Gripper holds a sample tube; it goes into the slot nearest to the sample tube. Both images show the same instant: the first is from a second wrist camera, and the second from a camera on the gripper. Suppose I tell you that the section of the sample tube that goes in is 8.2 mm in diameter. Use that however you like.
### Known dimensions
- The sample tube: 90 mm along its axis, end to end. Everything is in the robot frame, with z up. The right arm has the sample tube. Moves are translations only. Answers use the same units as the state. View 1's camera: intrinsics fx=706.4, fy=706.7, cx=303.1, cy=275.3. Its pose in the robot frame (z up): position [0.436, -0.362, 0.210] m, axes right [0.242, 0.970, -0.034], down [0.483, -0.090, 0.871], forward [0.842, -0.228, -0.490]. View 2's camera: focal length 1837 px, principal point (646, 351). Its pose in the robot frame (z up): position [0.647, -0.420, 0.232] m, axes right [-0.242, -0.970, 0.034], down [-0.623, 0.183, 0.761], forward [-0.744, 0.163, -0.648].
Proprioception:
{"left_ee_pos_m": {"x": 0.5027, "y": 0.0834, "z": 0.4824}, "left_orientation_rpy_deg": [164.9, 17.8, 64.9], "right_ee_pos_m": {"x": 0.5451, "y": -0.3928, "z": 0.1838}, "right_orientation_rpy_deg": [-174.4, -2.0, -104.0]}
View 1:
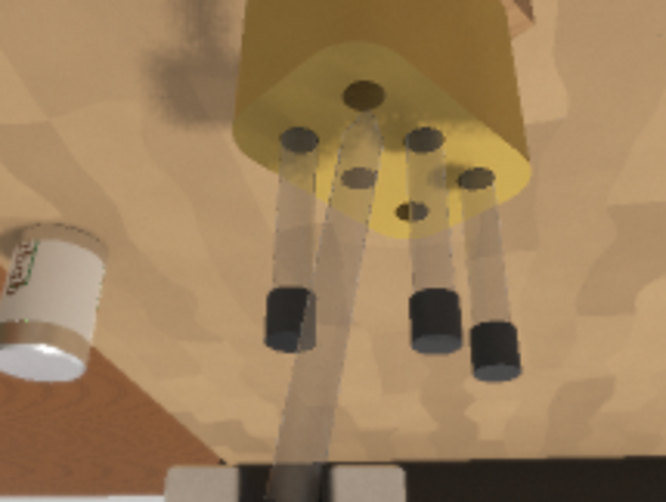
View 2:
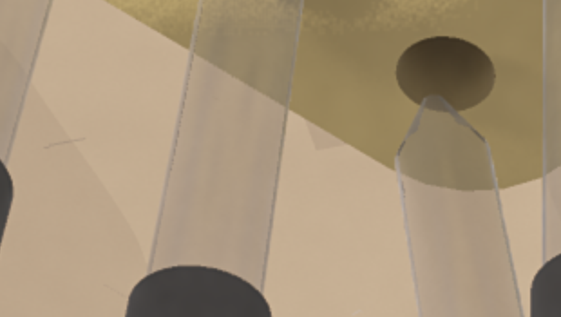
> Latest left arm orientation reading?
[164.9, 17.8, 64.9]

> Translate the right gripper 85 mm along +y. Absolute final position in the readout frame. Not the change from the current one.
{"x": 0.5451, "y": -0.3078, "z": 0.1838}

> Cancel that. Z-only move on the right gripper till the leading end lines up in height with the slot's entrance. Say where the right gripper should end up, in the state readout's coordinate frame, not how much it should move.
{"x": 0.5451, "y": -0.3928, "z": 0.1796}
